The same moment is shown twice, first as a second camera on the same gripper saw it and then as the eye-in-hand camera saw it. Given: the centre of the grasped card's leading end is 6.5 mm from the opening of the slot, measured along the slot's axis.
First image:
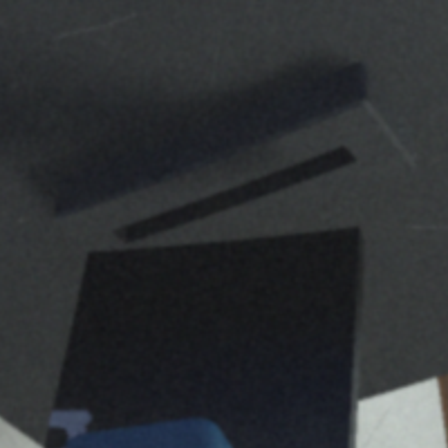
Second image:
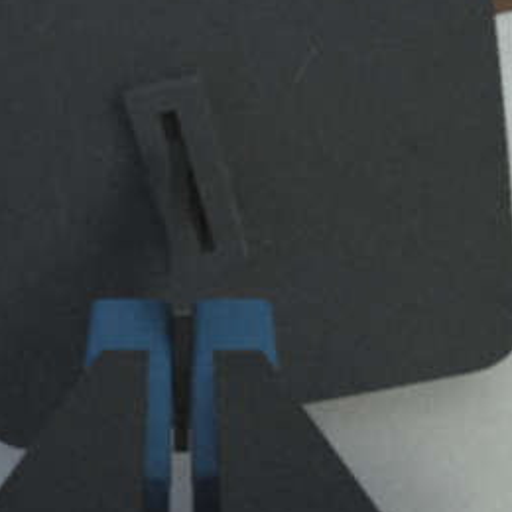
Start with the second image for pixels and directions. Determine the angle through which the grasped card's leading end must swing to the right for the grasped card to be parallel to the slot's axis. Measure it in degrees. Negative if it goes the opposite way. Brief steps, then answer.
Leading end at (178, 210)
30 mm back along its center line: (181, 375)
If it were straight, that would be at (176, 360)
The difference has a component of 4.9 px to the right
At about 8.77 px/mm, that's 4.9 / 8.77 = 0.6 mm
Its rear end leans asin(0.6 / 30) = 1° that way, so its leading end points to the left
=> 1
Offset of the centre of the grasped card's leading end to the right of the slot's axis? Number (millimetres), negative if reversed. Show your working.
Leading end at (178, 210), slot at (188, 184)
Gap along the axis ≈ 6.5 mm
Pushed straight in, it lands at (178, 185)
Its miss has a component of 9.3 px to the left
Scale that way ≈ 7.11 px/mm
Offset = 9.3 / 7.11 = 1.3 mm
=> -1.3
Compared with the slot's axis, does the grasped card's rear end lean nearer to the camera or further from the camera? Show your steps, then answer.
Leading end at (178, 210)
30 mm back along its center line: (181, 375)
If it were straight, that would be at (176, 360)
The difference has a component of 16.2 px further from the camera
At about 6.43 px/mm, that's 16.2 / 6.43 = 2.5 mm
Its rear end leans asin(2.5 / 30) = 5° that way, so its leading end points nearer to the camera
=> Further
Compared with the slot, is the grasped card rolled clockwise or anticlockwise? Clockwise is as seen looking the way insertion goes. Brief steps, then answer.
Across its leading end, its midline runs from (170, 210) to (186, 210)
Matched to the slot, that would run from (171, 212) to (186, 209)
So it's rolled about 14° clockwise
=> Clockwise
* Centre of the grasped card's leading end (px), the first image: (223, 246)
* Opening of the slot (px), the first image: (229, 198)
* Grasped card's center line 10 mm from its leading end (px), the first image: (209, 345)
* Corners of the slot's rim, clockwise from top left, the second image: (157, 113), (174, 109), (216, 250), (200, 253)
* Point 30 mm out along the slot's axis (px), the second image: (188, 323)
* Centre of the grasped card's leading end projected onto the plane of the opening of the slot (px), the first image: (225, 189)
